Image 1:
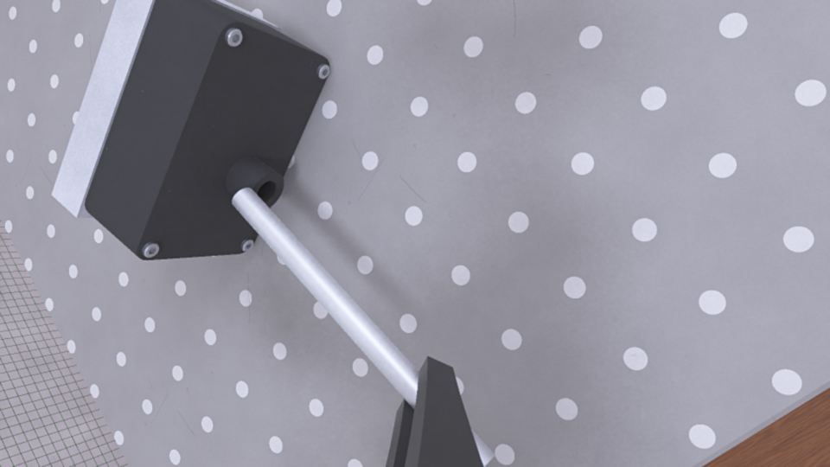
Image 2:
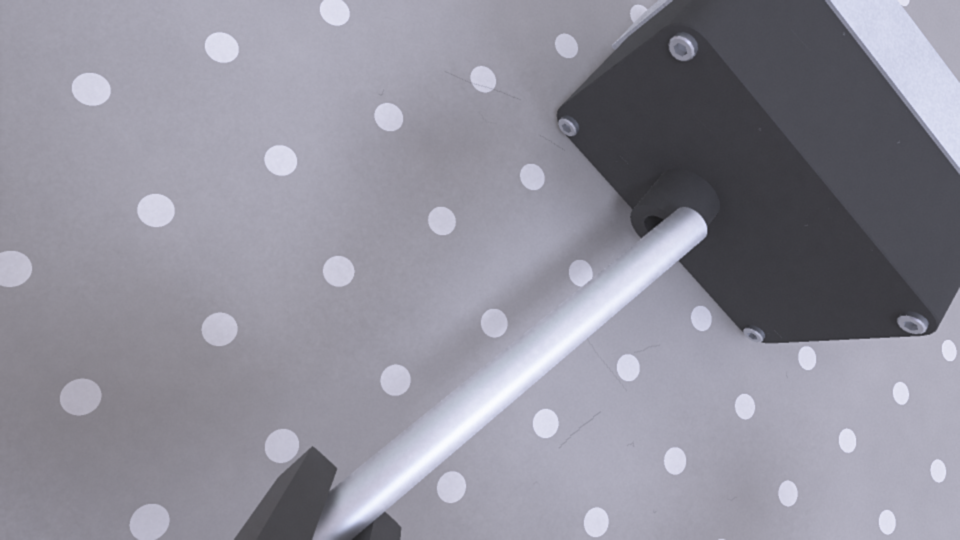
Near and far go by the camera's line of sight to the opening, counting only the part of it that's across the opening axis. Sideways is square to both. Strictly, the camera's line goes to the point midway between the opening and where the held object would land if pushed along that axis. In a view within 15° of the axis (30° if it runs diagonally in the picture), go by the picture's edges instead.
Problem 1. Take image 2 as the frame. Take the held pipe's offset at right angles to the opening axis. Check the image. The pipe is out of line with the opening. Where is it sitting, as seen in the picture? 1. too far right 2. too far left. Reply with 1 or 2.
1
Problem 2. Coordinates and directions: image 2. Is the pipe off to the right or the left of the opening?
It's off to the right.
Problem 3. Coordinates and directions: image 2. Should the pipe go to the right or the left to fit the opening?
It should go to the left.
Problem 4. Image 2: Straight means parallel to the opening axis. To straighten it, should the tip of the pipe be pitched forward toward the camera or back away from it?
The tip should be pitched forward toward the camera.
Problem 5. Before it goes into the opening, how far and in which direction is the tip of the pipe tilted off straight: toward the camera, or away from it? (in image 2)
4° away from the camera
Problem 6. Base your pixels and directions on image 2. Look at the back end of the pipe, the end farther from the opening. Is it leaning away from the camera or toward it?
Toward it
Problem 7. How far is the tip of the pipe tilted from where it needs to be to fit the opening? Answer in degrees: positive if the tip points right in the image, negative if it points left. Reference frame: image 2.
+10°
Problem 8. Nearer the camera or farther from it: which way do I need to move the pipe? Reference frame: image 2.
Farther from it.
